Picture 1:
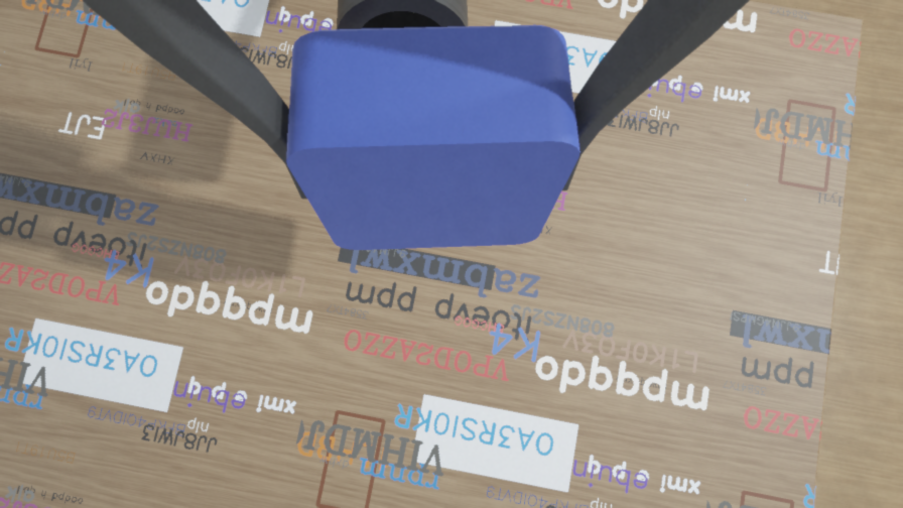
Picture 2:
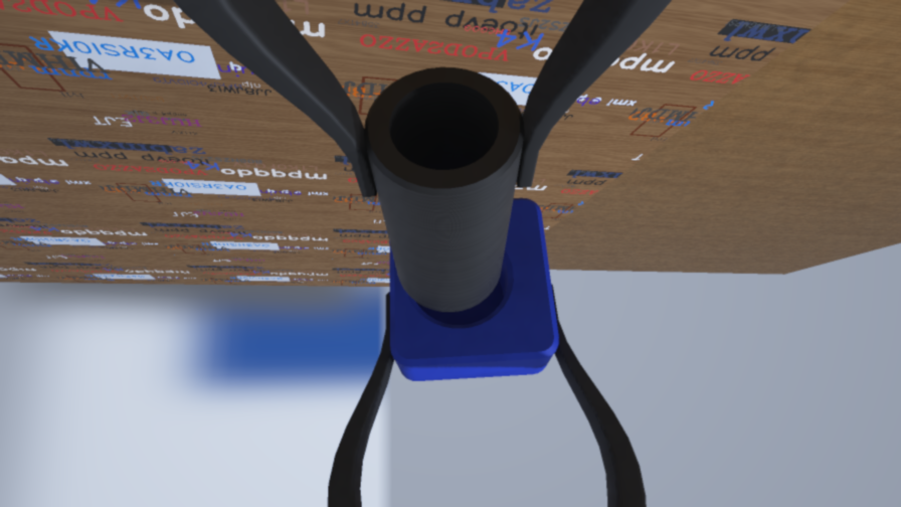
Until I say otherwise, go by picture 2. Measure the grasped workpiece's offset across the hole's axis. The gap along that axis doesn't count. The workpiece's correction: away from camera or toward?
Away from the camera.
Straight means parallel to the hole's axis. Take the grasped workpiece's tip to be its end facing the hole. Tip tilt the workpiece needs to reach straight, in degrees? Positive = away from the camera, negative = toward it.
+2°
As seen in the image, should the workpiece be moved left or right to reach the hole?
Right
